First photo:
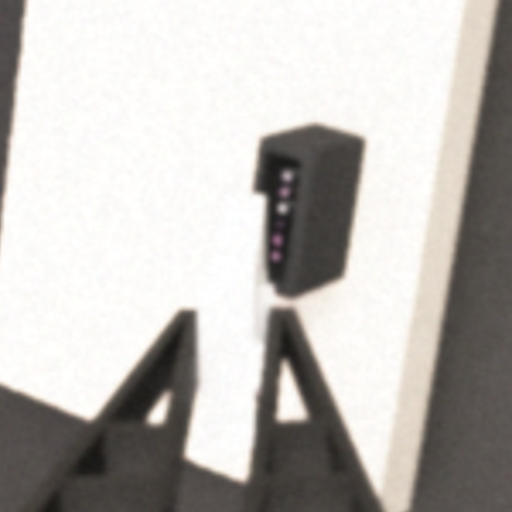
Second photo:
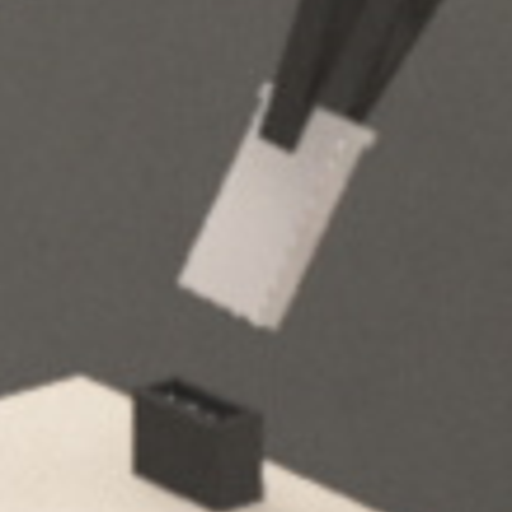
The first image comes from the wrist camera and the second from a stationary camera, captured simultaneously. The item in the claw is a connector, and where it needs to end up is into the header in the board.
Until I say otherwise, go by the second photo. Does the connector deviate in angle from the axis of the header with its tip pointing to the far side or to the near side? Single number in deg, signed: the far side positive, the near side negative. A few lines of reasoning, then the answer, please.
If it were straight, the connector would be seen about 70° from end-on
It's seen about 87° from end-on
Its back end leans 87 - 70 = 17° to the far side, so its tip points to the near side
Final answer: -17

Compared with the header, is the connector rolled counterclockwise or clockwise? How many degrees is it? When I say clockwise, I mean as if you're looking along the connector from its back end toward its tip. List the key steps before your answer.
Across its tip, its midline runs from [186, 287] to [266, 327]
Matched to the header, that would run from [191, 289] to [261, 325]
So it's rolled about 8° counterclockwise
Final answer: 8° counterclockwise

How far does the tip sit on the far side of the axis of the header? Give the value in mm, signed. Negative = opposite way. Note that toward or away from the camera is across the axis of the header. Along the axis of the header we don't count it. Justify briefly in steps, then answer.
The second photo: tip at [226, 307], header at [196, 400]
The first photo: tip at [245, 258], header at [274, 218]
Let g be the gap along the axis, d the offset away from the second photo's camera, and s the offset to the right in the second photo
s ≈ 4.1 mm
In the second photo it looks 12.1 mm out along the axis: 0.93 g + 0.37 d = 12.1
In the first photo it looks 4.5 mm out along the axis: 0.57 g - 0.77 d - 0.3 s = 4.5
Solving: g = 12.3 mm, d = 1.7 mm
Final answer: 1.7

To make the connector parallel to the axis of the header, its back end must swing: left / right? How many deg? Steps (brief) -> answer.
Tip at [226, 307]
20 mm back along its center line: [291, 168]
If it were straight, that would be at [223, 162]
The difference has a component of 67.9 px right
At about 7.77 px/mm, that's 67.9 / 7.77 = 8.7 mm
Its back end leans asin(8.7 / 20) = 26° that way, so its tip points left
Final answer: 26° left

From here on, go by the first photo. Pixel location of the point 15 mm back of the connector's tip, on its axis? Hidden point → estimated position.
[236, 312]

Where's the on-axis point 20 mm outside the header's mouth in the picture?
[174, 252]

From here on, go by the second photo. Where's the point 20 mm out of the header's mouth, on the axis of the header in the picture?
[193, 257]

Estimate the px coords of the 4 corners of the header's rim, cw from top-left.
[144, 388], [175, 379], [248, 412], [217, 421]

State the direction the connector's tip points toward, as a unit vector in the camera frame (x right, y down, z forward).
[-0.42, 0.91, 0.08]

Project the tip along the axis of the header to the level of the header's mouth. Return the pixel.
[227, 394]

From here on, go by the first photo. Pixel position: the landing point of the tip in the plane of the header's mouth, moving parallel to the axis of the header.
[303, 237]
